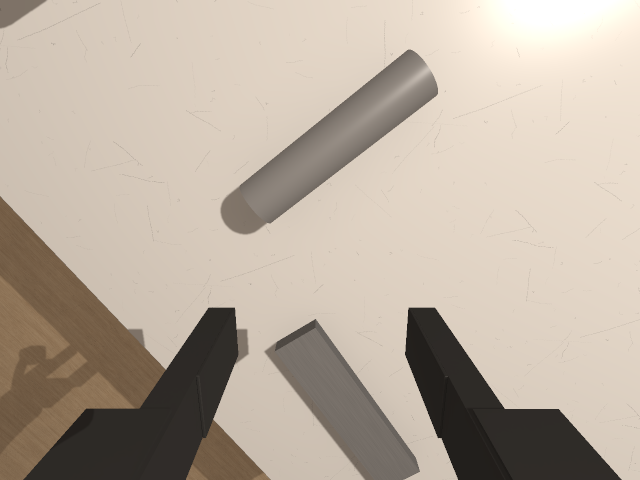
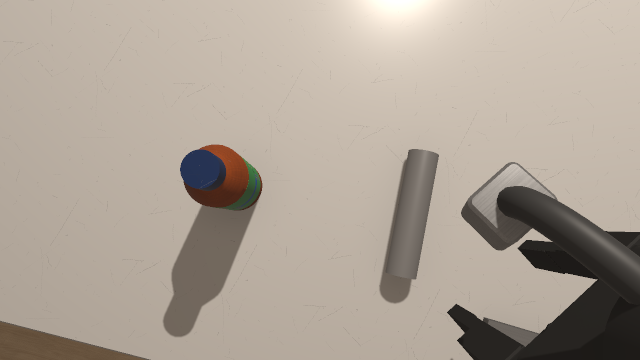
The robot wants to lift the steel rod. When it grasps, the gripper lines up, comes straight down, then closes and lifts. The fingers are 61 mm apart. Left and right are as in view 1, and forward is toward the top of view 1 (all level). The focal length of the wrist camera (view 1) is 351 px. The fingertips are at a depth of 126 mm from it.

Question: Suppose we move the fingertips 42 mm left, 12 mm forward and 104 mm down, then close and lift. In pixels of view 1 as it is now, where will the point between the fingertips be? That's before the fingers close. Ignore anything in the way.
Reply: (255, 229)

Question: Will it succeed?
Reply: No.

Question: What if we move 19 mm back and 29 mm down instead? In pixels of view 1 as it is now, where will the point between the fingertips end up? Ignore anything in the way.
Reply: (322, 335)

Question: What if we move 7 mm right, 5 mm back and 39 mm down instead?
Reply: (337, 297)

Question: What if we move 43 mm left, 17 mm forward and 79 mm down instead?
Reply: (244, 232)

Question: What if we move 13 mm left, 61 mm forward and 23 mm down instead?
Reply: (288, 154)

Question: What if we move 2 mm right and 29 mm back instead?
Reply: (327, 398)

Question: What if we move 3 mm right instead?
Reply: (329, 331)

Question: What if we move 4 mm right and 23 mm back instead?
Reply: (332, 386)

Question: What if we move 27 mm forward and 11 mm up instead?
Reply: (321, 271)
